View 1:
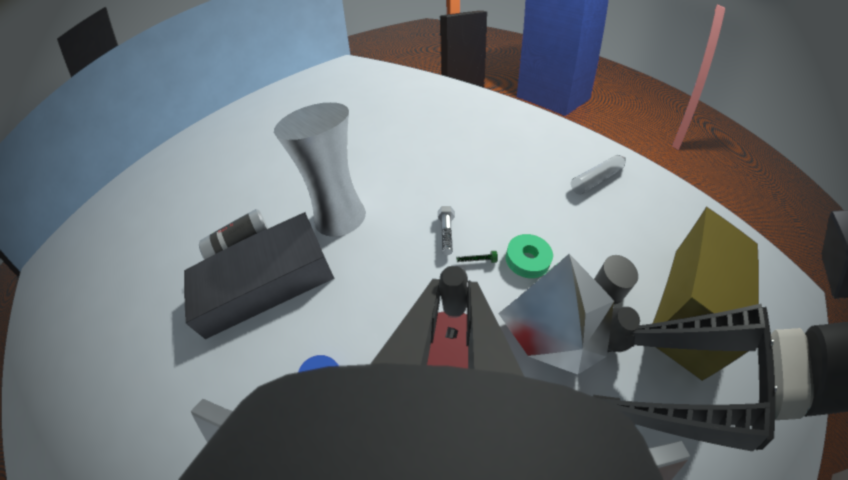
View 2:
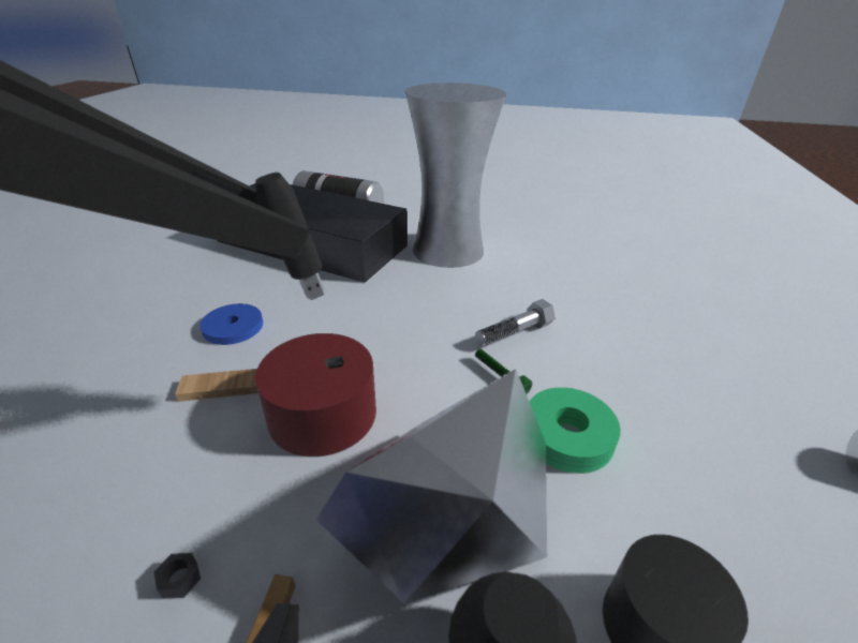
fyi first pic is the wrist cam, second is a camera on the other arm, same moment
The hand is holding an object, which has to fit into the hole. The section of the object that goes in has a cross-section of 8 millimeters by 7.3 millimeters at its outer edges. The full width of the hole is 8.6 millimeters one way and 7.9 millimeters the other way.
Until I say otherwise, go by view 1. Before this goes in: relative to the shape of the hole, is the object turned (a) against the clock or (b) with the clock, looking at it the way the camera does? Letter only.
a

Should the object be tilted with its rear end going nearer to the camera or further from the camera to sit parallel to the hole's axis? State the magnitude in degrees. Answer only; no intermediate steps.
11° further

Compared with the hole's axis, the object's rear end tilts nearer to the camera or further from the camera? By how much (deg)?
11° nearer

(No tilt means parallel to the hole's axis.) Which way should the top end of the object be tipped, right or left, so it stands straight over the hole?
It should be tipped right.

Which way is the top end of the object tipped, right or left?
It's tipped left.

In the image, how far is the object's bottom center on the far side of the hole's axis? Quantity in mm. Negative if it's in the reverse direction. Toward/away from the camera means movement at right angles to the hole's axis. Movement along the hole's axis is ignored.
-4.5

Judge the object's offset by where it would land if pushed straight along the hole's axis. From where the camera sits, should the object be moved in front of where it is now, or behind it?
behind
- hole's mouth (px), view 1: [451, 333]
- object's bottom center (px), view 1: [455, 311]
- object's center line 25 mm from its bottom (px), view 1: [454, 296]
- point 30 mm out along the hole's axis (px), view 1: [453, 312]
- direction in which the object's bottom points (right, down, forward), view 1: [0.10, 0.50, 0.86]
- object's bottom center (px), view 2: [315, 294]
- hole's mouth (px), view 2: [334, 362]
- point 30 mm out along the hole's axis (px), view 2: [328, 310]
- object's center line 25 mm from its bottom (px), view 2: [294, 242]
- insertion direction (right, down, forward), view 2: [-0.02, 0.81, 0.59]
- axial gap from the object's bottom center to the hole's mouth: 40.4 mm
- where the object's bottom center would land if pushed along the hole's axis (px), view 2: [326, 366]
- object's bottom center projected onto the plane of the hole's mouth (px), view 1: [452, 339]
